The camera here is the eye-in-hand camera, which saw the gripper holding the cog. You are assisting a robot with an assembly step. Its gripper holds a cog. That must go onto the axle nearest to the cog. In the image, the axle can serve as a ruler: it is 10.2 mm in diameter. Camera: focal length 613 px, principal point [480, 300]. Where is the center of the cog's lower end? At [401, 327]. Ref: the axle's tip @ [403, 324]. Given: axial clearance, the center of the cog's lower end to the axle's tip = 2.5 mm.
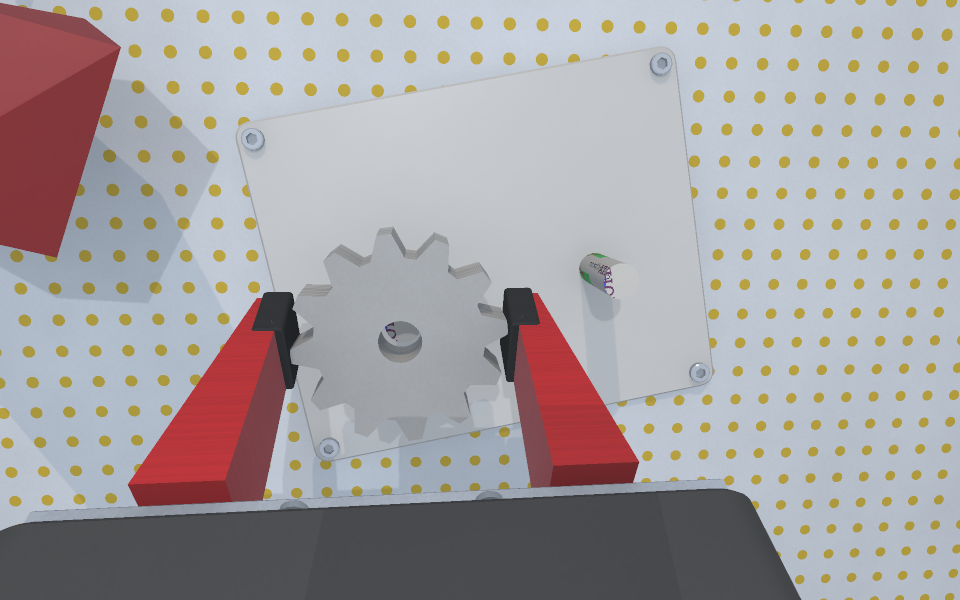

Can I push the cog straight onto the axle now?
No. Tilt the cog's tail end 5 deg up in the image, pivoting on its leading end. Then slide it straight on.
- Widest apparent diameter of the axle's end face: 37 px
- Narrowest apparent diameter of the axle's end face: 36 px
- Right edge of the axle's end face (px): [421, 324]
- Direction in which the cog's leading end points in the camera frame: [-0.09, -0.25, 0.96]
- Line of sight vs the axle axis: 13 deg
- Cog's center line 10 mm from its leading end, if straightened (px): [399, 335]
